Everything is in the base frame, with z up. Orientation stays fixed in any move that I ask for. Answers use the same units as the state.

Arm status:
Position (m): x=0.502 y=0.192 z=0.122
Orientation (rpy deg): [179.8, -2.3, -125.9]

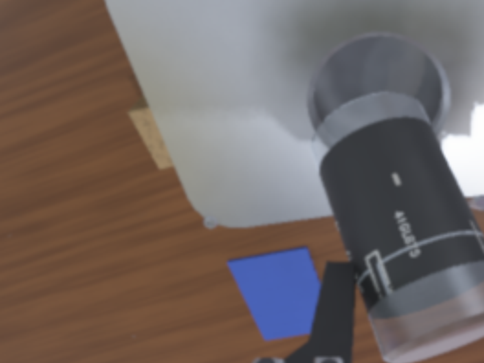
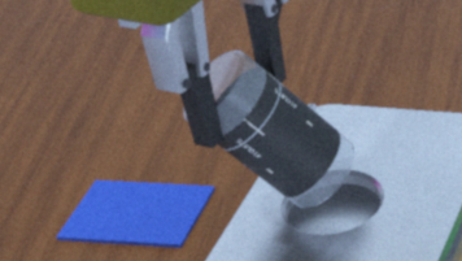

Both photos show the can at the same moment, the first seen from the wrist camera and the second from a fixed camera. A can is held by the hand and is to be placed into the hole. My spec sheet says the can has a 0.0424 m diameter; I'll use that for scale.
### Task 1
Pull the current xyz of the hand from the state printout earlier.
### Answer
x=0.502 y=0.192 z=0.122
